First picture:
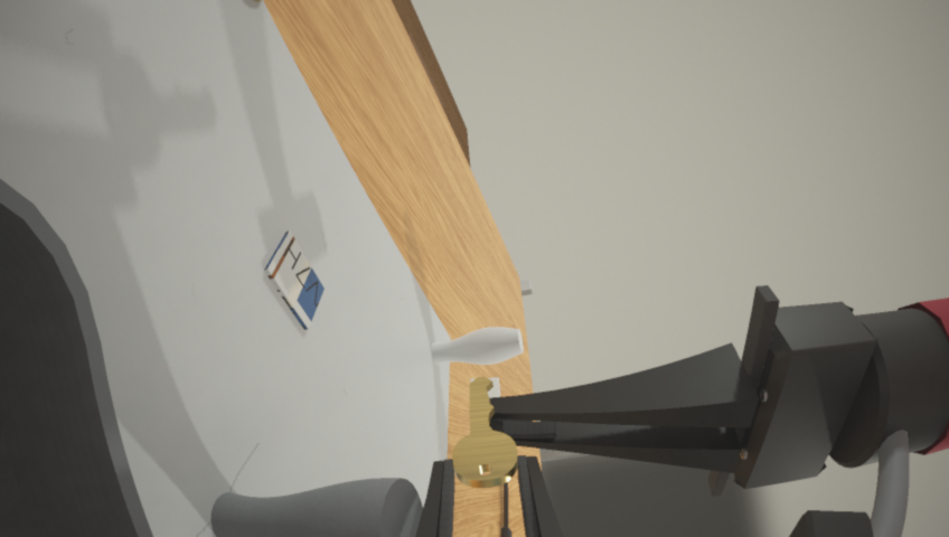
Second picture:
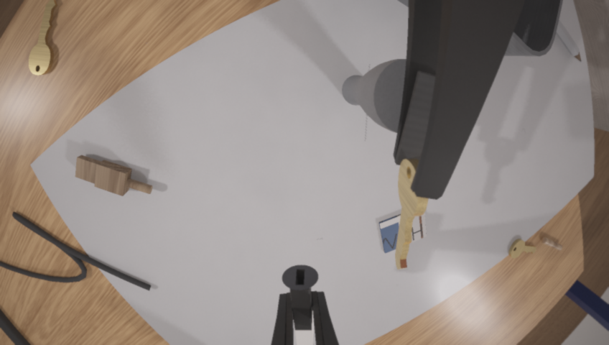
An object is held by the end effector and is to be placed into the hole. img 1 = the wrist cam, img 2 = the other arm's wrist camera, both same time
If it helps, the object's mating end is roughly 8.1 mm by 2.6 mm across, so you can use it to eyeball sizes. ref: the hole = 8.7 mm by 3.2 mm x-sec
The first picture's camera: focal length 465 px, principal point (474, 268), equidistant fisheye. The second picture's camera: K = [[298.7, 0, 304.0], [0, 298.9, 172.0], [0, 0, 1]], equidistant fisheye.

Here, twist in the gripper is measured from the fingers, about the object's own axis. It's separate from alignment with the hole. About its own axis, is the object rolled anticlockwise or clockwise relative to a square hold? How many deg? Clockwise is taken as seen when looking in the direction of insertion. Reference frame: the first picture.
Anticlockwise, 5°
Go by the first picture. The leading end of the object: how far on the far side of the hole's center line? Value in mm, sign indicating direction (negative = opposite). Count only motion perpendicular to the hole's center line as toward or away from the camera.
-39
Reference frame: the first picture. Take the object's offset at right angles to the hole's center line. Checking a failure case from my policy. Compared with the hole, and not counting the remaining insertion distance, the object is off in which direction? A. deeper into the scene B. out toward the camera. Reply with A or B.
B
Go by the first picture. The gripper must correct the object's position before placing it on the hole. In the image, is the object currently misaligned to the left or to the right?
To the left
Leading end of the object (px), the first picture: (481, 379)
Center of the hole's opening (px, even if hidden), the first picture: (488, 450)
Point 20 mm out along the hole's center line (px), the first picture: (490, 490)
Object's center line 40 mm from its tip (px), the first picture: (485, 472)
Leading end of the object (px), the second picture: (399, 267)
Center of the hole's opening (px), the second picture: (300, 276)
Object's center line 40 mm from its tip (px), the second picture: (413, 173)
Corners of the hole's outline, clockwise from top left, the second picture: (296, 269), (304, 269), (304, 285), (295, 285)
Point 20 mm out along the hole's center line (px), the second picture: (296, 235)
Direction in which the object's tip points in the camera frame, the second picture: [0.05, 0.91, 0.42]
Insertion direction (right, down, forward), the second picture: [0.05, 0.91, 0.42]
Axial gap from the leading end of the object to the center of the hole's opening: 2 mm
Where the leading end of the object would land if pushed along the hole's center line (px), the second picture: (399, 270)
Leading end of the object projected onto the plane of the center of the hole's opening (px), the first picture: (481, 376)
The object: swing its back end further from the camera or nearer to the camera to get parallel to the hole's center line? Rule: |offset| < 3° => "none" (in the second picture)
none
